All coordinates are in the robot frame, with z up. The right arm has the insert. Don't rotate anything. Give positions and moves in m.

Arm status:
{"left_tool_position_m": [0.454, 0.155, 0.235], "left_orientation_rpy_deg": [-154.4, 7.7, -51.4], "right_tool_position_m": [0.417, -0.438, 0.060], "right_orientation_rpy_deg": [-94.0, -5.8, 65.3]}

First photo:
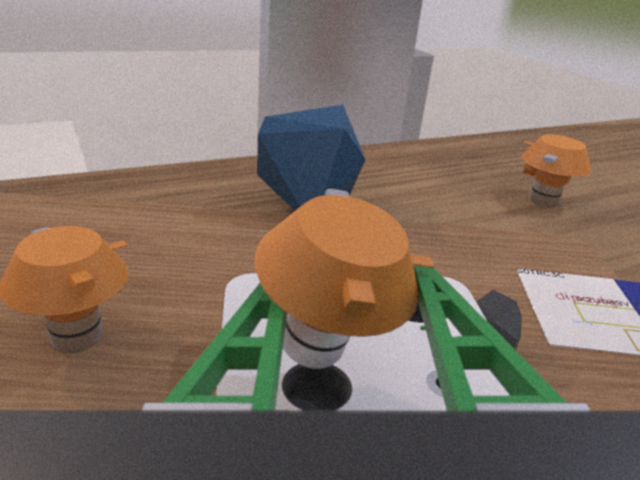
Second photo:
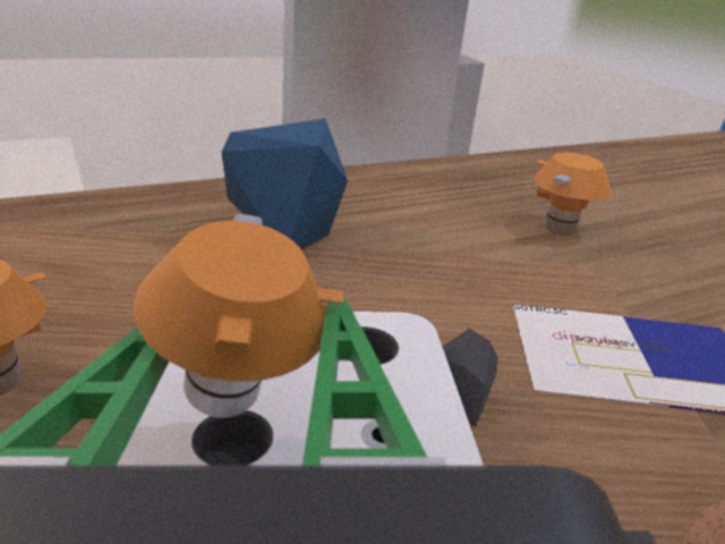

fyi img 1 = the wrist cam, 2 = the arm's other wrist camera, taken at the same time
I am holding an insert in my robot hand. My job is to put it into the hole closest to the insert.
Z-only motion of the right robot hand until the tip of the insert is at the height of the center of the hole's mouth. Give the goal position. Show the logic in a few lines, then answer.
Now at [0.417, -0.438, 0.060]
Move by [0.000, 0.000, -0.013]
x: 0.417 + 0.000 = 0.417
y: -0.438 + 0.000 = -0.438
z: 0.060 - 0.013 = 0.047
=> [0.417, -0.438, 0.047]
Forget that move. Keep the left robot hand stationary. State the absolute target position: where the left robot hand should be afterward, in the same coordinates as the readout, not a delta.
[0.454, 0.155, 0.235]
